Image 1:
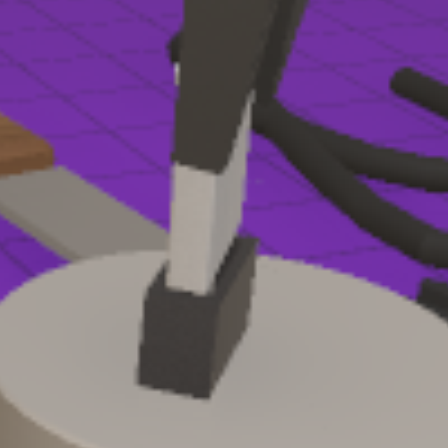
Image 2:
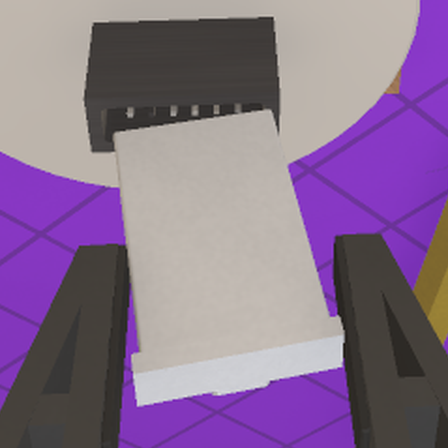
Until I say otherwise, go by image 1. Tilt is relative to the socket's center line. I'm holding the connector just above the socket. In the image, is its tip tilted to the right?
Yes
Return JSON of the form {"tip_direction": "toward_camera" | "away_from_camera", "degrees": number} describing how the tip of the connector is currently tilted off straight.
{"tip_direction": "away_from_camera", "degrees": 9}
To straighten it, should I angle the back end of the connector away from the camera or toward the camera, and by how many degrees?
Away from the camera, 9 degrees
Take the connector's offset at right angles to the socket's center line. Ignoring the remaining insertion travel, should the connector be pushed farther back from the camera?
Yes.
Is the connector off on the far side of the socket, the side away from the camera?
No
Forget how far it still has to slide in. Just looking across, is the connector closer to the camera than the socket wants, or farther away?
closer
